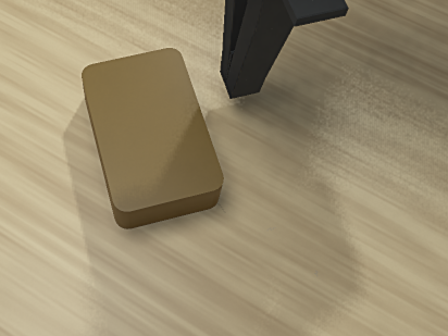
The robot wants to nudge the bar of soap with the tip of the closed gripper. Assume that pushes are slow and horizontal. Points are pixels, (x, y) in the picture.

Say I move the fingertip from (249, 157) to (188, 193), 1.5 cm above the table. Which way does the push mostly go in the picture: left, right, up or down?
left

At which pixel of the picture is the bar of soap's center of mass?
(149, 135)

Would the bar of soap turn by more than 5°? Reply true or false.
true
